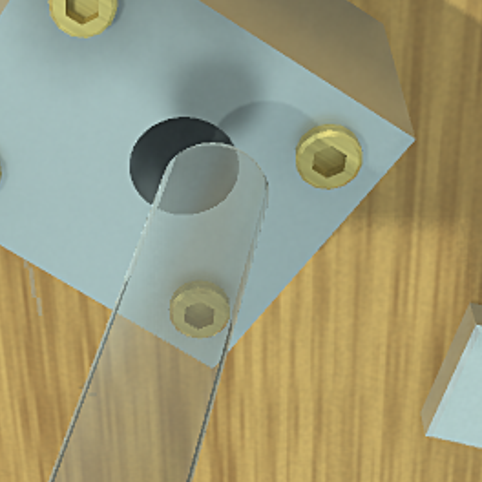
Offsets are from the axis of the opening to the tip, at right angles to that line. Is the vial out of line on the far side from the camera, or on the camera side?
On the camera side, 3.0 mm.
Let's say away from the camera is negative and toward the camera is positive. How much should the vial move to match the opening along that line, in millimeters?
-3.0 mm
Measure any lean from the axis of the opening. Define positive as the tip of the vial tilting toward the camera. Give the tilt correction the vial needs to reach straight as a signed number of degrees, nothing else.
-9
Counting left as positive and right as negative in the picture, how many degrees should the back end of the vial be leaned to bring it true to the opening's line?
-10°
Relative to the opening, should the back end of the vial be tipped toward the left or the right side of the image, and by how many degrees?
Toward the right side, 10 degrees
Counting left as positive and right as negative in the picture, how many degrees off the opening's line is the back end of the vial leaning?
10°
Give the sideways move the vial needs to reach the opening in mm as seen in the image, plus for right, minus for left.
-3.1 mm
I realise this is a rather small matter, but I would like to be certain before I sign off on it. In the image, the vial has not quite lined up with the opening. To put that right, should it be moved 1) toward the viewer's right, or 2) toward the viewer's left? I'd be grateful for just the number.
2
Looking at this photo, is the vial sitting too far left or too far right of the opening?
It's sitting too far right.
